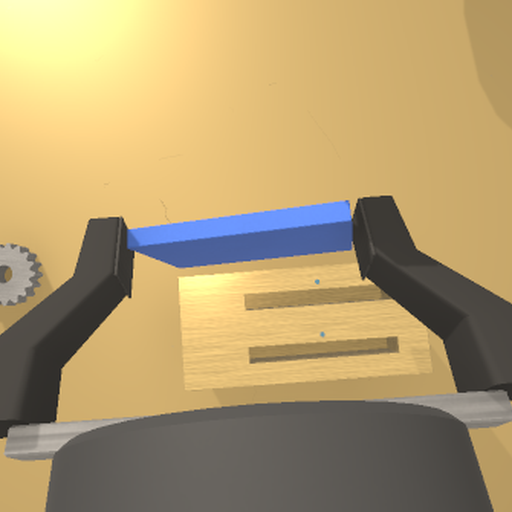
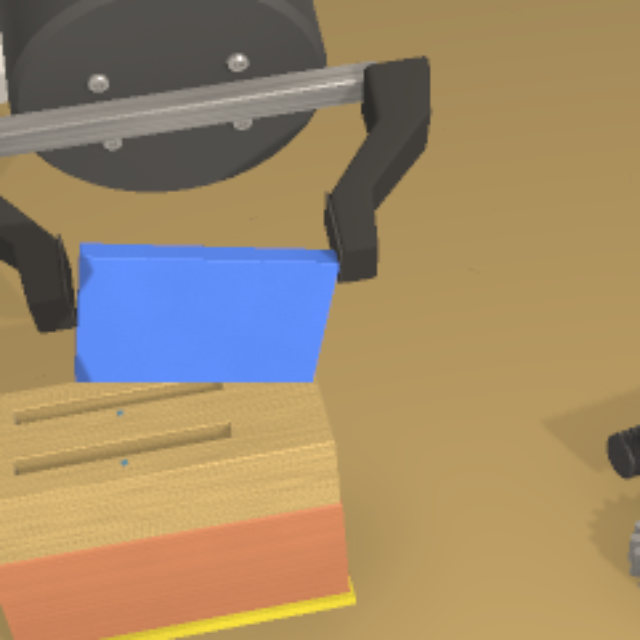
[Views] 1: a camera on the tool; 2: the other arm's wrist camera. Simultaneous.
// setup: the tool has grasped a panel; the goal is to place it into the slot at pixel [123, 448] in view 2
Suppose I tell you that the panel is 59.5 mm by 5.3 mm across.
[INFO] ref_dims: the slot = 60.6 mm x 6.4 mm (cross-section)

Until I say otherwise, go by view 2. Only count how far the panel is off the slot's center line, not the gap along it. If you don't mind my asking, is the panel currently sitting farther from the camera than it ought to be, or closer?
closer
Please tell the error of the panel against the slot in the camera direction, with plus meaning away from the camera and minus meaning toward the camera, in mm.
-18 mm
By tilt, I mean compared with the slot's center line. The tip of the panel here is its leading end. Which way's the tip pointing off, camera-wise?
Away from the camera.
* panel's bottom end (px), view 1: (261, 252)
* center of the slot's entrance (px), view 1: (318, 297)
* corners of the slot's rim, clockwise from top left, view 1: (244, 294), (391, 283), (393, 299), (246, 310)
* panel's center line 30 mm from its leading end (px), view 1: (240, 232)
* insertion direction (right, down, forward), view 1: [0.02, 0.13, 0.99]
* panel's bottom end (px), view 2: (195, 375)
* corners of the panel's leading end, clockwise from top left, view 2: (74, 368), (308, 368), (312, 383), (75, 383)
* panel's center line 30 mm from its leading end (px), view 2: (208, 283)
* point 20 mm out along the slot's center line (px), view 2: (109, 393)
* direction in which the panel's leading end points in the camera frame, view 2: [-0.17, 0.70, 0.70]
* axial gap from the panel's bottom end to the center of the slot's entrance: 35 mm
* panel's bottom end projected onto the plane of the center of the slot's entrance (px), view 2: (213, 474)
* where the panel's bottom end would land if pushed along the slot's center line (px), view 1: (258, 260)
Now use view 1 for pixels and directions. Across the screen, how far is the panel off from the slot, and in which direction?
25 mm to the left
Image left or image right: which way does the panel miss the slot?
Image left
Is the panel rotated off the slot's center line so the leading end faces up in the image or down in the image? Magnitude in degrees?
down, 5°
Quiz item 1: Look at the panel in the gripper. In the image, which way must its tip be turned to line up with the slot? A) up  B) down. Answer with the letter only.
A
